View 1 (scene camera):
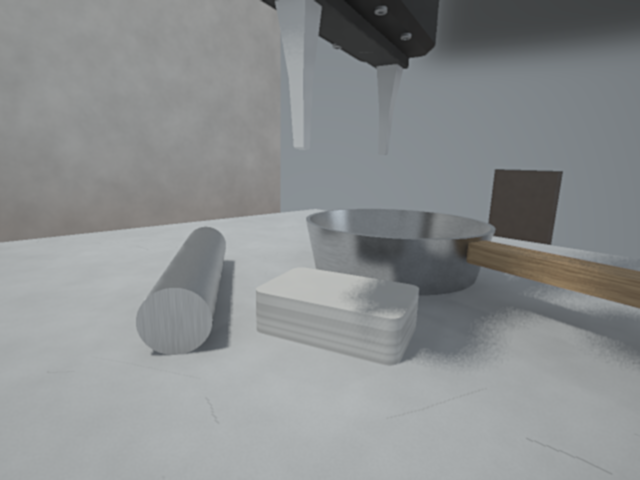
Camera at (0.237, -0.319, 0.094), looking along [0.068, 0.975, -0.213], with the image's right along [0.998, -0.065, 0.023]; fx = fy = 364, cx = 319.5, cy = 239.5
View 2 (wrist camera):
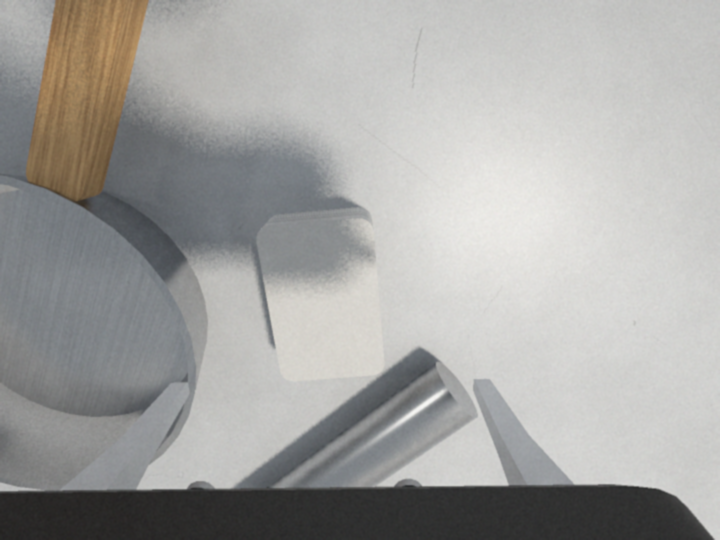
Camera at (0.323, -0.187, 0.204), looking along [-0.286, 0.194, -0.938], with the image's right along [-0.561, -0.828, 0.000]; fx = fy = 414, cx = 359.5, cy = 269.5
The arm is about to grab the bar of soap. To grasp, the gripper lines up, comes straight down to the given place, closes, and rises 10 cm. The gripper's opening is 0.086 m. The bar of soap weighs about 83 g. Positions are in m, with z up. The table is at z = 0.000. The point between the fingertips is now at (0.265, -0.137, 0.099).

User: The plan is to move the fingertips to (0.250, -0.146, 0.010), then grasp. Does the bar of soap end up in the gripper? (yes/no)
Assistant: no

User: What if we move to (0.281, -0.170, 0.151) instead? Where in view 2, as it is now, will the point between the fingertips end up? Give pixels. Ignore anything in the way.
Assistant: (424, 416)

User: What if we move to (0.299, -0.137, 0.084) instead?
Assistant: (268, 279)

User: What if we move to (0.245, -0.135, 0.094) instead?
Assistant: (362, 423)

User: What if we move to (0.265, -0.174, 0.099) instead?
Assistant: (438, 323)
